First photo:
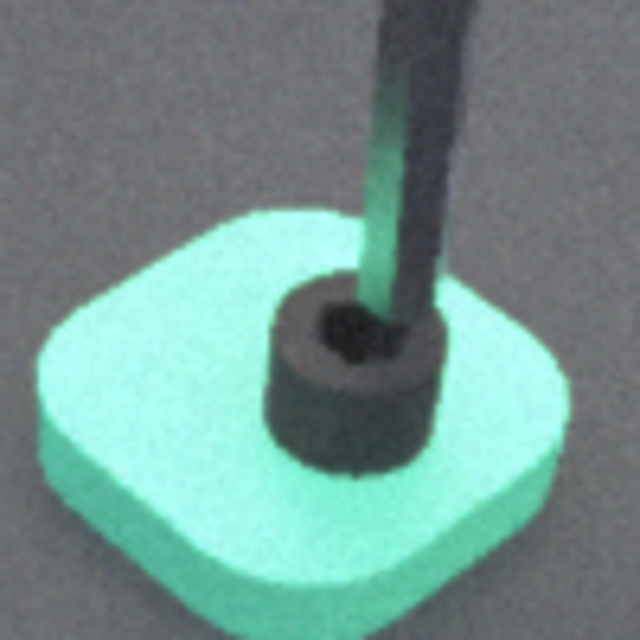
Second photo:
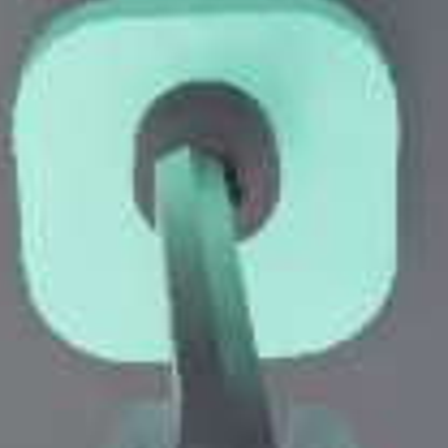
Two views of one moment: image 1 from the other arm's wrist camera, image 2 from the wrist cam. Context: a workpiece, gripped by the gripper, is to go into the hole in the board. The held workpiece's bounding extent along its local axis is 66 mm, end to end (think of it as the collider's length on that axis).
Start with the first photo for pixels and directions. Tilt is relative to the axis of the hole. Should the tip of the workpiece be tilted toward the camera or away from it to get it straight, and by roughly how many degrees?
Toward the camera, 2°
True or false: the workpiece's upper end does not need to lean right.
false
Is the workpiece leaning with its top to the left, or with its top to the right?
Top to the left
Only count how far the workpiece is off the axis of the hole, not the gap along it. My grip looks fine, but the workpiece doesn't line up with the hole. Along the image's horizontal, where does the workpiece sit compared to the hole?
To the right of it.
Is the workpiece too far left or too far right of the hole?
right
